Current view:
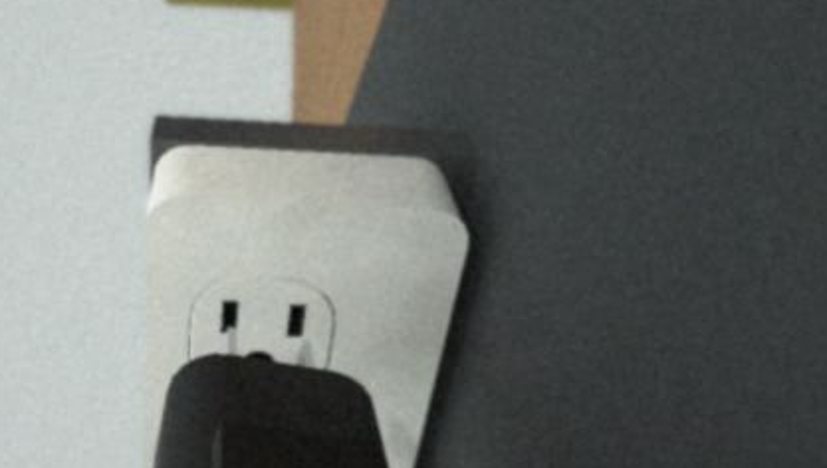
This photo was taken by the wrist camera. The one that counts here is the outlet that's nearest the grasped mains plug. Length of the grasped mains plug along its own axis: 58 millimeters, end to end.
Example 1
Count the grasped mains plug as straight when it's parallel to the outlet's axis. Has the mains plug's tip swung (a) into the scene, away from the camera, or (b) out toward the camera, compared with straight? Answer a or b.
a
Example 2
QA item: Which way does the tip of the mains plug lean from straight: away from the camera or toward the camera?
The tip leans 8° away from the camera.
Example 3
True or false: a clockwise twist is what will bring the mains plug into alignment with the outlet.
False
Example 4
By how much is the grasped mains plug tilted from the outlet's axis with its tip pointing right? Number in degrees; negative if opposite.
-1
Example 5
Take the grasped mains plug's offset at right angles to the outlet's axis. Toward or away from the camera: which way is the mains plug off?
Toward the camera
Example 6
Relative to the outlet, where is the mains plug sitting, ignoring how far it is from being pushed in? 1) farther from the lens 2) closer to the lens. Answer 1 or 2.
2
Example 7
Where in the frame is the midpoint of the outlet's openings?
x=260, y=339
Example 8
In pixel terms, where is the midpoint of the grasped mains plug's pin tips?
x=259, y=373
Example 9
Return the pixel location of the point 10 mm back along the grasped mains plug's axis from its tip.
x=261, y=408
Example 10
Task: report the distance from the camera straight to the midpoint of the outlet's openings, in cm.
16.3 cm
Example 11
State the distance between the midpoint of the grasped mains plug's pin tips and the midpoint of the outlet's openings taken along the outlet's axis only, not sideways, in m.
0.0162 m
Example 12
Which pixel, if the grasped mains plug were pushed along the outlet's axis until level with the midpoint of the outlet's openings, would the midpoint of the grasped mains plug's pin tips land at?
x=258, y=315
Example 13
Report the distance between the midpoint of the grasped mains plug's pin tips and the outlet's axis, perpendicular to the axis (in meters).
0.0061 m
